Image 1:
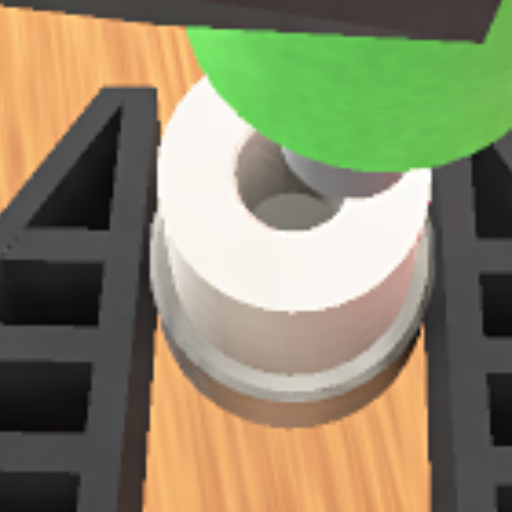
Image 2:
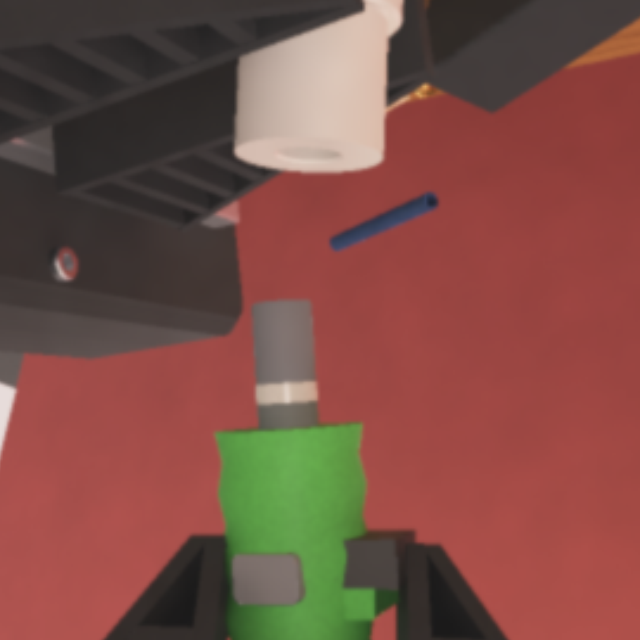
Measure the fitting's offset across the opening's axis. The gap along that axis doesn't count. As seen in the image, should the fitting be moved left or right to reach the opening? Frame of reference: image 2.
Right
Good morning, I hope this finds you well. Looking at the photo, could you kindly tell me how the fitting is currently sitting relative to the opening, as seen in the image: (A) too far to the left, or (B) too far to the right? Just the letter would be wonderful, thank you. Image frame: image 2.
A
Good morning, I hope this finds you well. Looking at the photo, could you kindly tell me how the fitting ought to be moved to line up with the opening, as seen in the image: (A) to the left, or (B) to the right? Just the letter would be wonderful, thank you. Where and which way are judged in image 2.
B
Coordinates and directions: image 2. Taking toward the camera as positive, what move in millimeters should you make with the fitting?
4.1 mm
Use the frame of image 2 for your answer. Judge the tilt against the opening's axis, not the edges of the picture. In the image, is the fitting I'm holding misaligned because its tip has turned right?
No
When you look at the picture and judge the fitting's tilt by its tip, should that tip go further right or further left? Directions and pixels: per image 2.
The tip should go further right.
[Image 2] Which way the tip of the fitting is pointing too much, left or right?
It points too much to the left.
